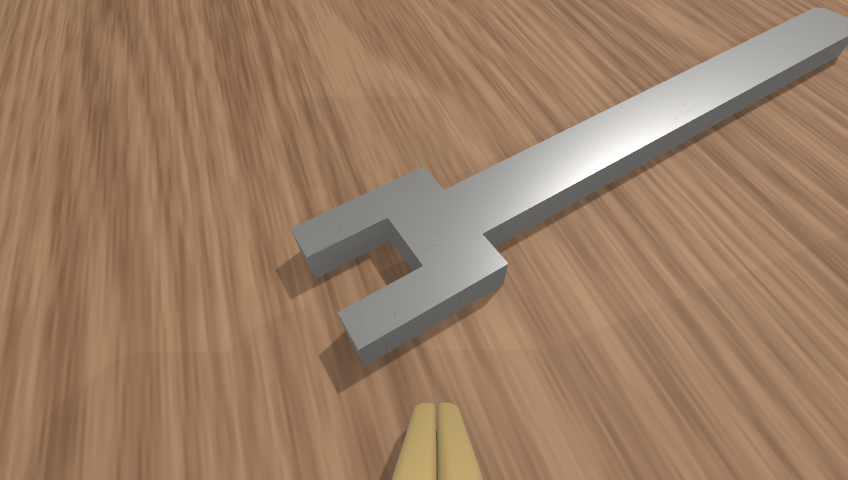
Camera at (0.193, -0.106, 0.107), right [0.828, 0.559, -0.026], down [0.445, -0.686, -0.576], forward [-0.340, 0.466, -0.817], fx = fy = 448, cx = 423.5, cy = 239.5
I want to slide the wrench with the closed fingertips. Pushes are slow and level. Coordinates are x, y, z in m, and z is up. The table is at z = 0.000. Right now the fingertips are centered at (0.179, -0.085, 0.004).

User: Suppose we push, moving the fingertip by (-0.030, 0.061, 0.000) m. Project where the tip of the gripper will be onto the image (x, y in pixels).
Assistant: (461, 186)

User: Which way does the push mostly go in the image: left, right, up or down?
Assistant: up

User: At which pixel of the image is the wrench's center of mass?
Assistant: (610, 144)

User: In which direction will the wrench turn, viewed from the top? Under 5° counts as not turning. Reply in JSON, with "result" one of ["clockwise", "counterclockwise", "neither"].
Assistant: {"result": "clockwise"}
